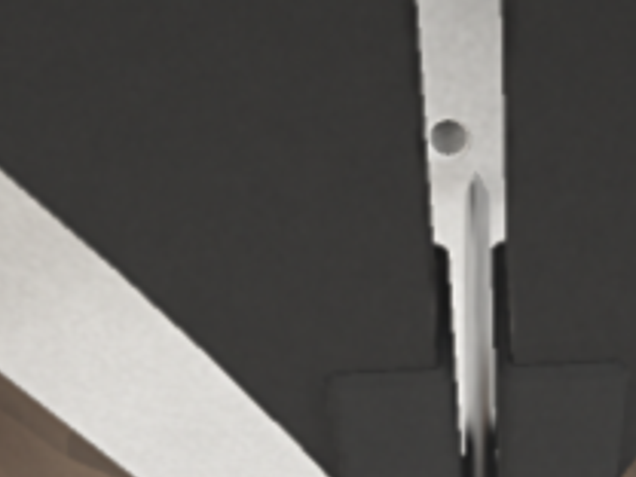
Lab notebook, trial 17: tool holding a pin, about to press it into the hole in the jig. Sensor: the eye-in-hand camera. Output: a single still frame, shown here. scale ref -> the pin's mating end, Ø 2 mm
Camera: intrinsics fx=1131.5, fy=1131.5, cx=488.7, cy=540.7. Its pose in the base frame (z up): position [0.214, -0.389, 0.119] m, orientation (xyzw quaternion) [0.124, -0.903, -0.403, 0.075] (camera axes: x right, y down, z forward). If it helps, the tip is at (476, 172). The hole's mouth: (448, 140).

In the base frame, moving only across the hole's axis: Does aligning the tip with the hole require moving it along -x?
no
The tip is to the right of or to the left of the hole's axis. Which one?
right
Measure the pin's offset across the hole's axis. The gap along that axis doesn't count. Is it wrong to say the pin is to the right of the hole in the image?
No
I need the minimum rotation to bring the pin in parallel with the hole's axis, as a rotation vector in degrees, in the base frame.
[7, 1, 0]
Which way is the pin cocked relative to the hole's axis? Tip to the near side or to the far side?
near side
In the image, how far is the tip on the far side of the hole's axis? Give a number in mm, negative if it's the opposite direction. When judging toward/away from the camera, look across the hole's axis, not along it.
2.5
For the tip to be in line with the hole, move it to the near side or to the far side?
near side
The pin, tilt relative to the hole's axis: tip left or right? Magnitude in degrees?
right, 1°
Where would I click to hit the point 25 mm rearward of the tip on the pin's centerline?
(479, 430)
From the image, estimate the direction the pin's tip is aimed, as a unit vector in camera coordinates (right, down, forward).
[-0.02, -0.82, 0.57]
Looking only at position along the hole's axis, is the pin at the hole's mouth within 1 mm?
yes
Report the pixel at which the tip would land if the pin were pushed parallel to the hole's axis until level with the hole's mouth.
(476, 171)
